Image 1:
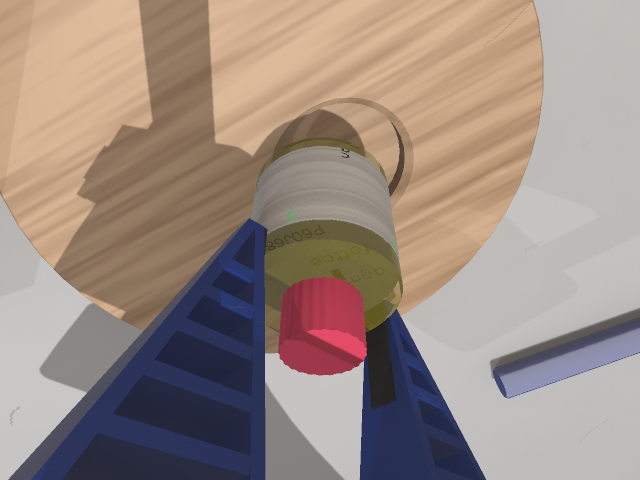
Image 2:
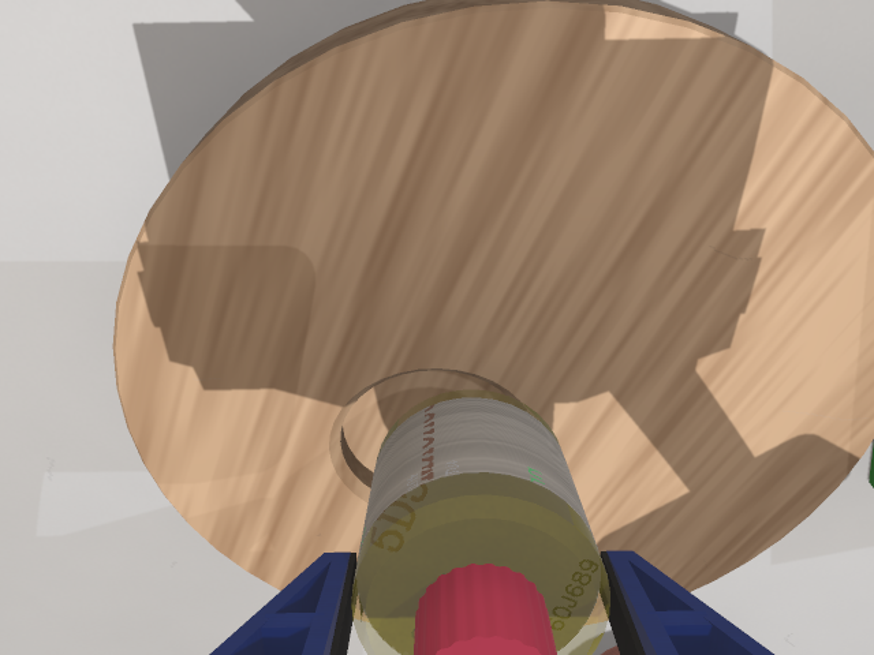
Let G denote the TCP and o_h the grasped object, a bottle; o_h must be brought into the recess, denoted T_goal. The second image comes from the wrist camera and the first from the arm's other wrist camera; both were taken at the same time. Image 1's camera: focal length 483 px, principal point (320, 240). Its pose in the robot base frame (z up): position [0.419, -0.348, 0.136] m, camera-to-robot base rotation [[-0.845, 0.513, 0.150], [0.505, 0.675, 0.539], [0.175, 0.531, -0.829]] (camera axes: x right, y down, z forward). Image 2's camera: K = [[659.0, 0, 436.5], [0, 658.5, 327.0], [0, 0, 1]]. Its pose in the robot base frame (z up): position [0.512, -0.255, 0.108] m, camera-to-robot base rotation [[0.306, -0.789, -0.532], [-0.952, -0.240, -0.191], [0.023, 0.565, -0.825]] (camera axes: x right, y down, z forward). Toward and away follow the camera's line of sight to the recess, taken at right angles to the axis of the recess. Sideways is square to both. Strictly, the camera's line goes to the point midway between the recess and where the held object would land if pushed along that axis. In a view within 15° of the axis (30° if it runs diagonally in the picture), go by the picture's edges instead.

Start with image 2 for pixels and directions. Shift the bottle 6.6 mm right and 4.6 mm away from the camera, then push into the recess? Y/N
No. That move goes the wrong way. Tilt the bottle's tail end 17 degrees away from the camera, pivoting on its leading end. Move the bottle 6.6 mm left and 4.6 mm away from the camera. Then push it straight in.
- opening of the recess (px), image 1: (343, 170)
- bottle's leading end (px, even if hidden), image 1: (321, 187)
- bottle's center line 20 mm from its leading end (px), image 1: (322, 243)
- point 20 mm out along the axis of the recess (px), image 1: (360, 204)
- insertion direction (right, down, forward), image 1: [-0.17, -0.53, 0.83]
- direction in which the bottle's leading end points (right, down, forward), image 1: [0.00, -0.72, 0.69]
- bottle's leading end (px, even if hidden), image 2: (469, 471)
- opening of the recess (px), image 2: (433, 450)
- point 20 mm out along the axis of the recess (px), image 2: (435, 533)
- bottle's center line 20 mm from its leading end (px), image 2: (475, 538)
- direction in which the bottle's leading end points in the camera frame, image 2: [0.01, -0.30, 0.95]
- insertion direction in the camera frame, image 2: [-0.02, -0.57, 0.82]
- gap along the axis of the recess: 10.3 mm
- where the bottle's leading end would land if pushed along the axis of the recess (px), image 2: (466, 431)
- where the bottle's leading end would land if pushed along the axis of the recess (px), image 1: (315, 171)
